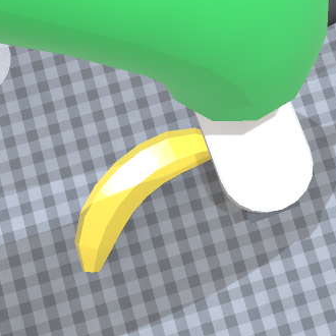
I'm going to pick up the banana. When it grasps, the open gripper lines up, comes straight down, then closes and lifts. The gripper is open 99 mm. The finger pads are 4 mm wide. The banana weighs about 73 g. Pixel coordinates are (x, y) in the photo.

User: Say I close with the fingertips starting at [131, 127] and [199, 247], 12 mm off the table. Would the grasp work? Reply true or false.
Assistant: true
